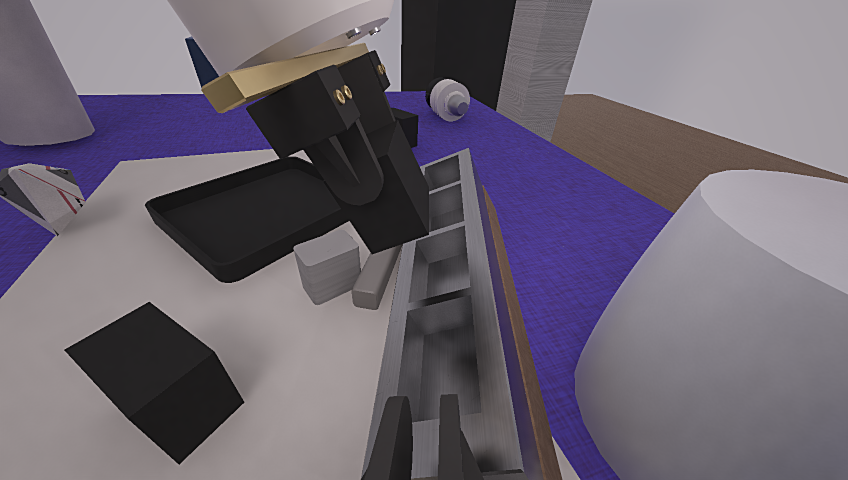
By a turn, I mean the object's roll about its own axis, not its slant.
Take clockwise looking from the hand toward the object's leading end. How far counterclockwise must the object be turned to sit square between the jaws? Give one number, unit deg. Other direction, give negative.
-2
